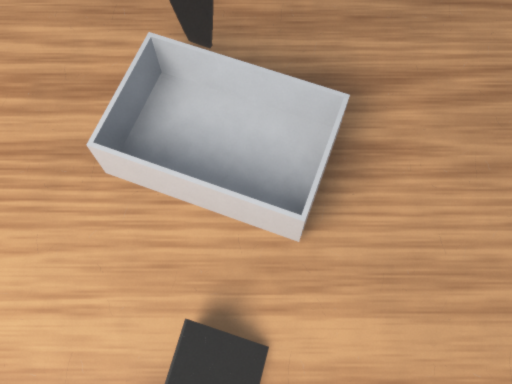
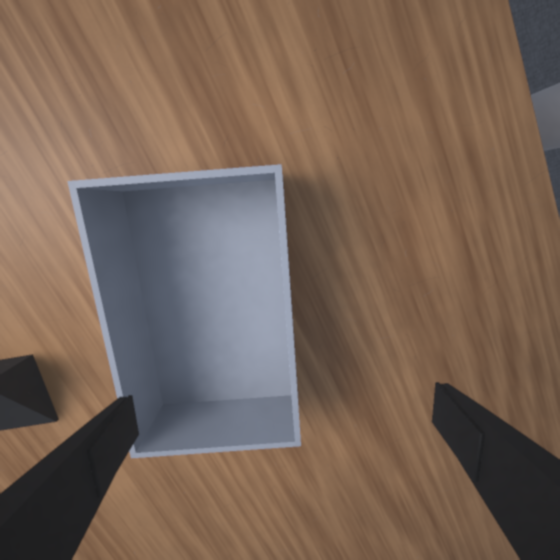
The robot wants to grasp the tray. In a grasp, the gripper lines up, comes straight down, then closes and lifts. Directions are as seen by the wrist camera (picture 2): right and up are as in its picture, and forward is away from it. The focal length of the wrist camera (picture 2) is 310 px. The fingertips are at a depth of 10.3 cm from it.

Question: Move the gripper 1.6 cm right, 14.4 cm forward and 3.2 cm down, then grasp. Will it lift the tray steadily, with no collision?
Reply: Yes.
